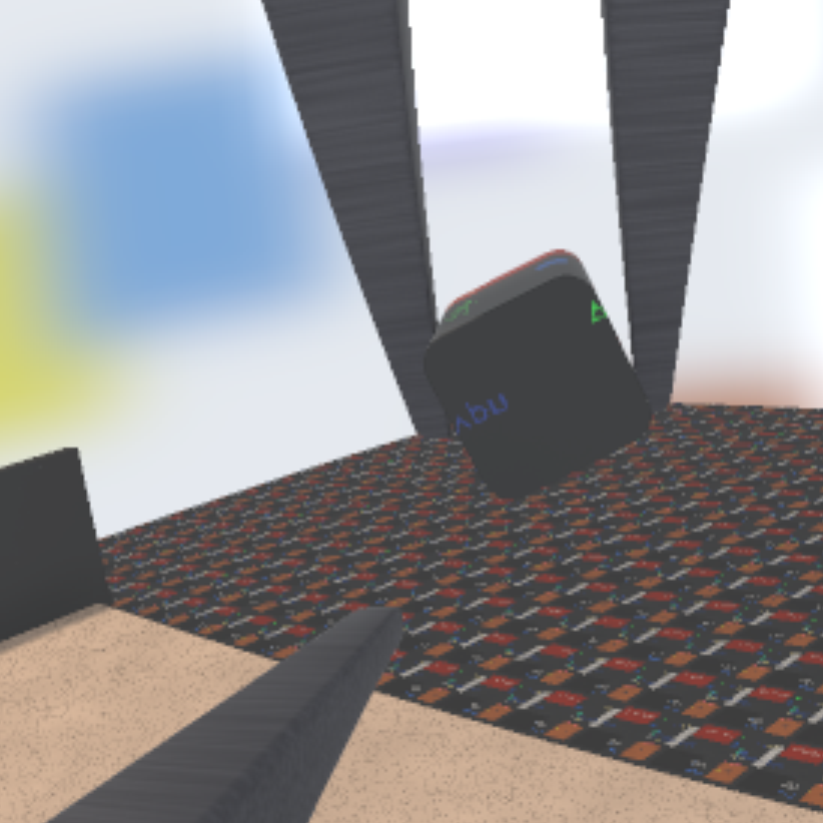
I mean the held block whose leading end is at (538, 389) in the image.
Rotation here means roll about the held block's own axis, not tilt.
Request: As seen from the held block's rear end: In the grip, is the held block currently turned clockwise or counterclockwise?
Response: Clockwise

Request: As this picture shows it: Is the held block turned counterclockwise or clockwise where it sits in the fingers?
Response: Counterclockwise
